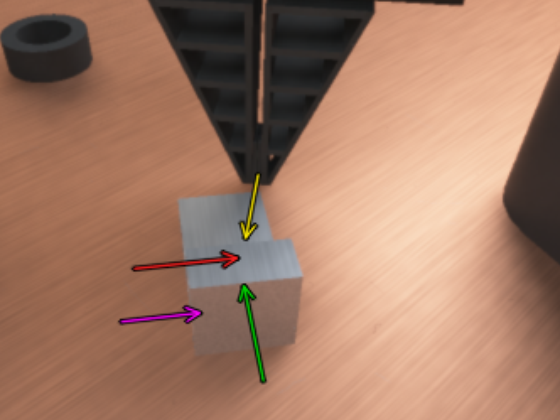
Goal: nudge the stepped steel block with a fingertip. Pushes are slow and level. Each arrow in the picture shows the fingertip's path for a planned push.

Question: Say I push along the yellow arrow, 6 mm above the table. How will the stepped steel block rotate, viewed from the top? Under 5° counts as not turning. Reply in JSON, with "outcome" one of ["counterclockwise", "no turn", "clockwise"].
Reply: {"outcome": "no turn"}
